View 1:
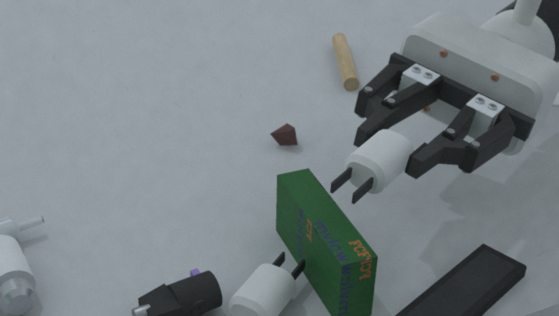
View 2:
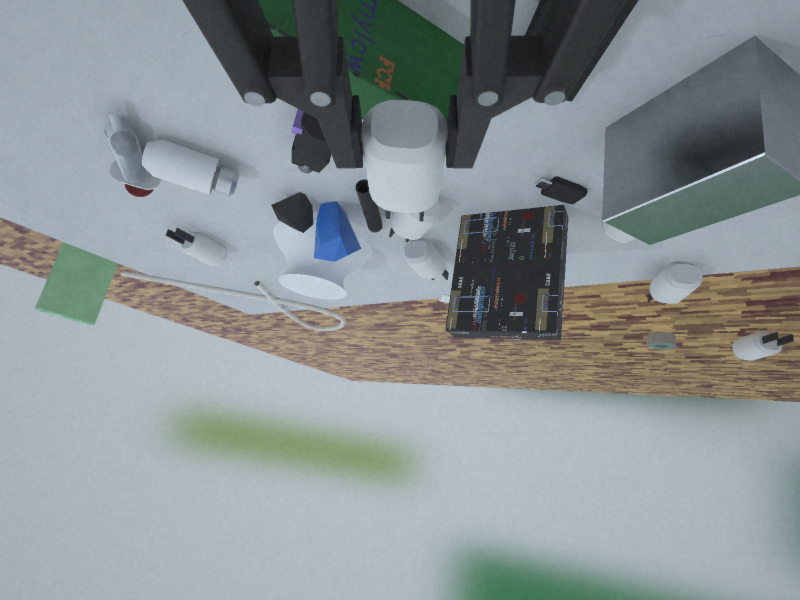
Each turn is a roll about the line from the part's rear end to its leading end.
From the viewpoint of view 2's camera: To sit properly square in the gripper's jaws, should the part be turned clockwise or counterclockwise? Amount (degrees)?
5° counterclockwise

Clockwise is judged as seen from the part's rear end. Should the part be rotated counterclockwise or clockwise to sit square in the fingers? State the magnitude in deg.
5° counterclockwise

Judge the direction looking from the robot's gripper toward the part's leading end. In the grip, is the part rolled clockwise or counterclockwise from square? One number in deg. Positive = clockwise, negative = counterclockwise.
5

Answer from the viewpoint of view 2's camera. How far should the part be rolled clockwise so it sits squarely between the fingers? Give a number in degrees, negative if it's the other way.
-5

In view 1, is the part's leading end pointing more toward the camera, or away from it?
Toward
